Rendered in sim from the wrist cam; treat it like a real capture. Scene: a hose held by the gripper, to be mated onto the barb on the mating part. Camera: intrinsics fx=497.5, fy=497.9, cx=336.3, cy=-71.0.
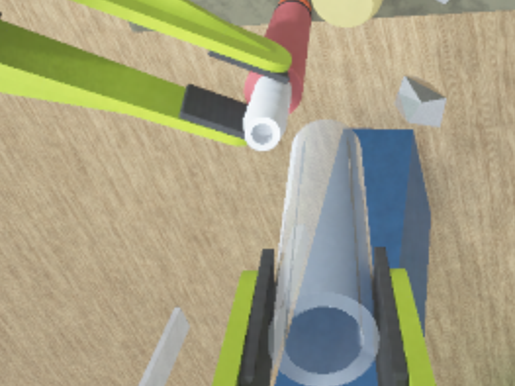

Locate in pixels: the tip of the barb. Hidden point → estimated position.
(262, 133)
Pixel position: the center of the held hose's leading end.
(326, 150)
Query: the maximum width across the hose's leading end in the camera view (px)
69 px
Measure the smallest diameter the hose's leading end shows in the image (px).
63 px
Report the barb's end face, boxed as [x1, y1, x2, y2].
[244, 117, 279, 150]
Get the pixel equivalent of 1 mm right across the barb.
3.4
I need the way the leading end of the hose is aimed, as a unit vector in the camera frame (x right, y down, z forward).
[-0.01, -0.17, 0.99]
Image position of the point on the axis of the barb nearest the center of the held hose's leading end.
(258, 148)
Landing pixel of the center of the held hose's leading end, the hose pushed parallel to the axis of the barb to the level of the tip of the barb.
(326, 136)
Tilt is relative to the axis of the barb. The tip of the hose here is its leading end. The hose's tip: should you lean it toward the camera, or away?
away
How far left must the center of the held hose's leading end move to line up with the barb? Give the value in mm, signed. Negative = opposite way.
18.7
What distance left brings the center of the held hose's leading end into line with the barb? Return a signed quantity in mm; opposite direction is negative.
18.7
